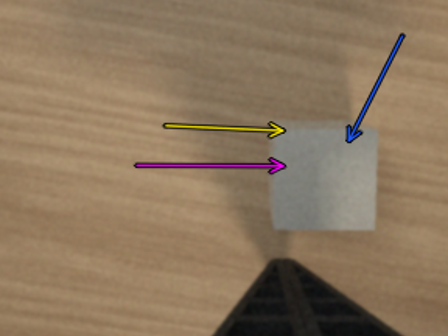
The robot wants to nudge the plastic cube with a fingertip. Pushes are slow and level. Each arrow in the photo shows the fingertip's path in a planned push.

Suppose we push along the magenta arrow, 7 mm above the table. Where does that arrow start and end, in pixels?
From (136, 165) to (283, 165)

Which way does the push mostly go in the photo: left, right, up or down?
right

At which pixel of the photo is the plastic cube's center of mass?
(317, 170)

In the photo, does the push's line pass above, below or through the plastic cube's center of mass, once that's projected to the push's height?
Through it

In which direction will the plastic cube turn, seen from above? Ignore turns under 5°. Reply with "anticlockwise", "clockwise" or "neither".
neither
